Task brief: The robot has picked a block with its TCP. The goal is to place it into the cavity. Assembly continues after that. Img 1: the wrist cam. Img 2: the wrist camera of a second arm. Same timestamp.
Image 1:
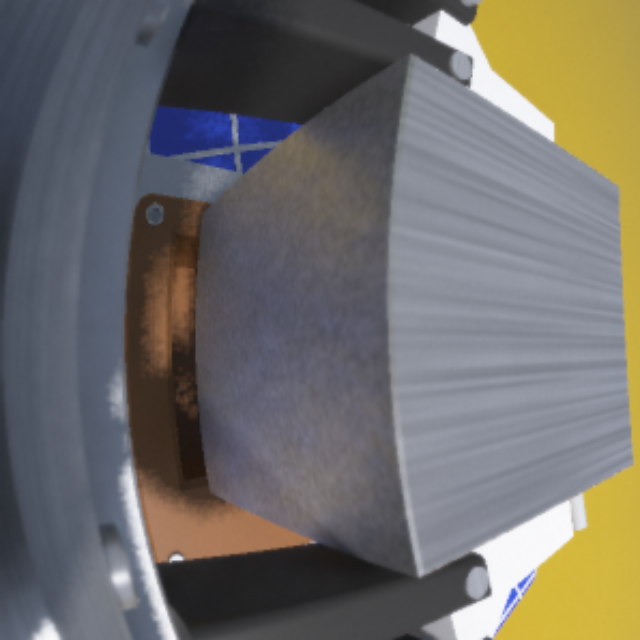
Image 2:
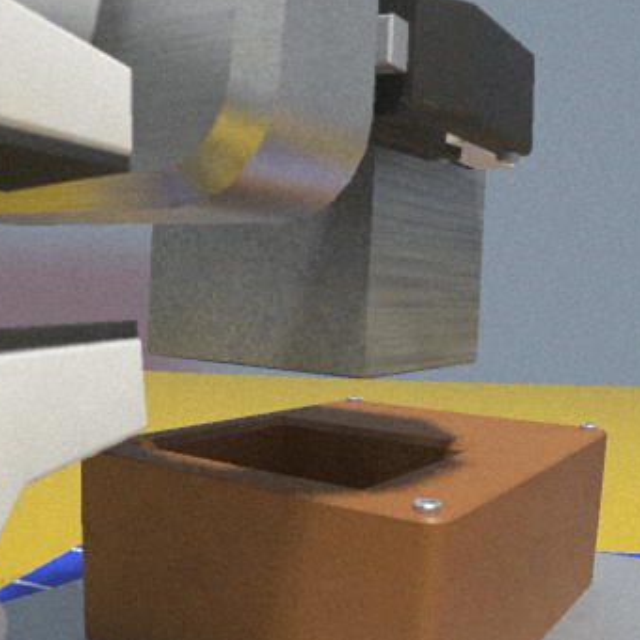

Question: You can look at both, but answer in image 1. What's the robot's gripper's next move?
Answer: It's lined up and straight, so push it straight in.
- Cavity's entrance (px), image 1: [269, 353]
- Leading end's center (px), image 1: [302, 349]
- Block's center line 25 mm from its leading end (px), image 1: [356, 339]
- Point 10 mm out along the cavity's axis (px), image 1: [284, 350]
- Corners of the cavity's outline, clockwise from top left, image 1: [178, 232], [351, 256], [359, 447], [185, 481]
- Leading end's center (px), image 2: [318, 359]
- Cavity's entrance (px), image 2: [313, 445]
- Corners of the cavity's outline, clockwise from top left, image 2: [140, 443], [283, 417], [473, 444], [358, 486]
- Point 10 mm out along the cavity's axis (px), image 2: [315, 404]
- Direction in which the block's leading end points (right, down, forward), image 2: [-0.05, 1.00, 0.04]
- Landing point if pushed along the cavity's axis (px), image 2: [314, 445]
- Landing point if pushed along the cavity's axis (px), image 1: [268, 355]
